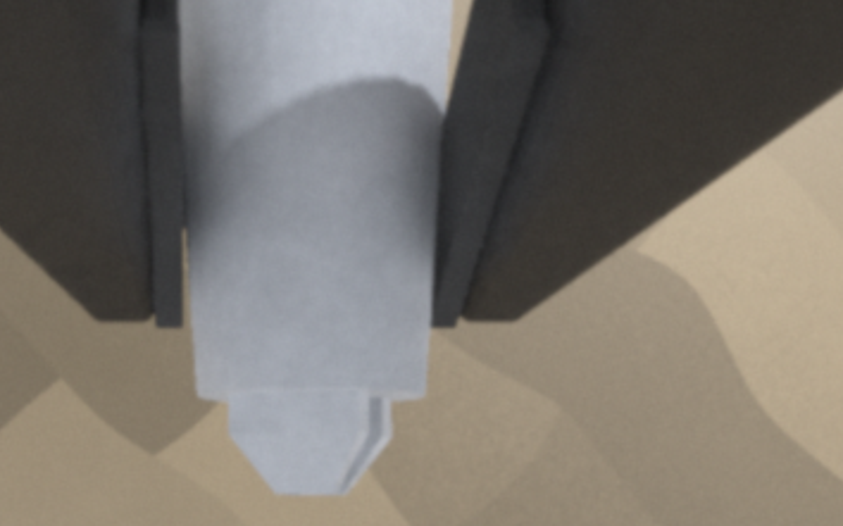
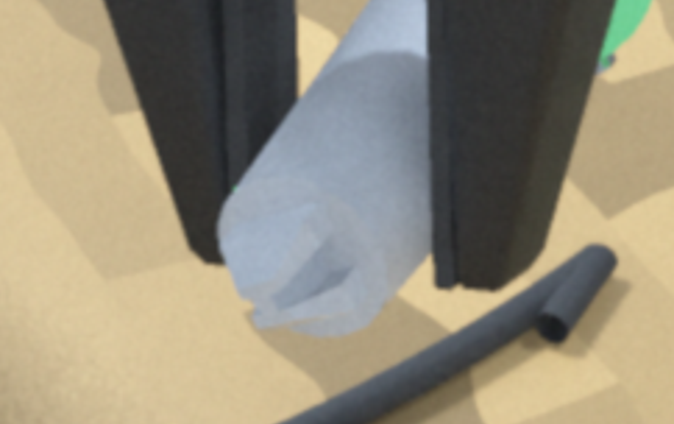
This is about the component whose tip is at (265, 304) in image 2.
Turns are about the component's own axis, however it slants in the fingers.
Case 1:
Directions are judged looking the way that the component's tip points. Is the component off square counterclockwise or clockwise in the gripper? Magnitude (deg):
clockwise, 19 deg
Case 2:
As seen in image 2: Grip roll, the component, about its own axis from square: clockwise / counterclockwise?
counterclockwise
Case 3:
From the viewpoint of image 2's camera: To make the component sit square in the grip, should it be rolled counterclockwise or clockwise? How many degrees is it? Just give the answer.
clockwise, 19 deg
